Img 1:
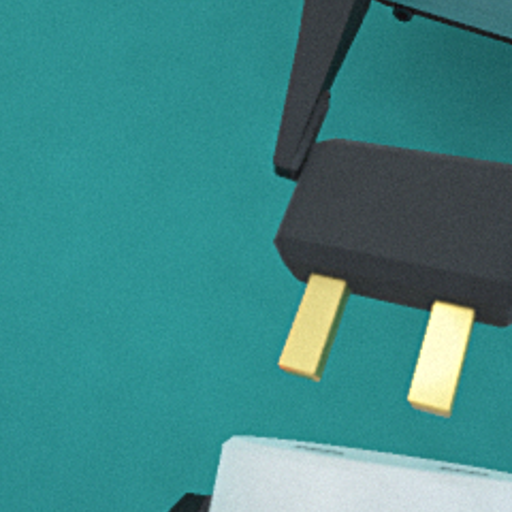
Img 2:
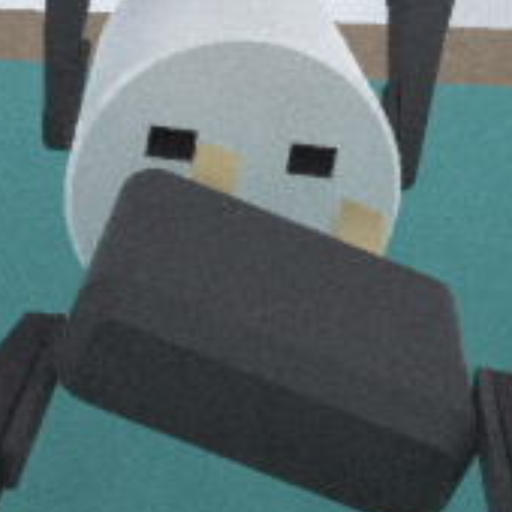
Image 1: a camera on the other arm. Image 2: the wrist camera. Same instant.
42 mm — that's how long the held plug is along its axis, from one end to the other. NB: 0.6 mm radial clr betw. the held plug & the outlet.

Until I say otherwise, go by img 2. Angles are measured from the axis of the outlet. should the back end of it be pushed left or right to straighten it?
right

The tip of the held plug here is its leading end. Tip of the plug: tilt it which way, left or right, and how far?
11° to the left

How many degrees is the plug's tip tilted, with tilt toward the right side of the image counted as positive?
11°

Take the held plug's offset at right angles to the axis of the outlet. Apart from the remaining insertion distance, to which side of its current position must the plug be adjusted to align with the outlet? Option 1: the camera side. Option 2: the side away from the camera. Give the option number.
1

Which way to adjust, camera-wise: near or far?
Near.

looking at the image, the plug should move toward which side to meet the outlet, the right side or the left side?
the left side

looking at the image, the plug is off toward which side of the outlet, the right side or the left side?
the right side

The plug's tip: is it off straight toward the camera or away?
Toward, by 3°.

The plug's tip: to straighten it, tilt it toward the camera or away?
Away, by 3°.

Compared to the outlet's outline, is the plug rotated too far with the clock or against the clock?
with

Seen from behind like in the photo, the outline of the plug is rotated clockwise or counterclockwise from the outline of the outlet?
clockwise

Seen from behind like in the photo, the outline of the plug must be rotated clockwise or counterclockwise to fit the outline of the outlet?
counterclockwise

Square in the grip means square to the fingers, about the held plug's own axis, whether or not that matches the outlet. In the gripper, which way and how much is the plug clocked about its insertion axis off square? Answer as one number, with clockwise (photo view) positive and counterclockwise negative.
17°

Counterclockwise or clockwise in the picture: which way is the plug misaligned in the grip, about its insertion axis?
clockwise
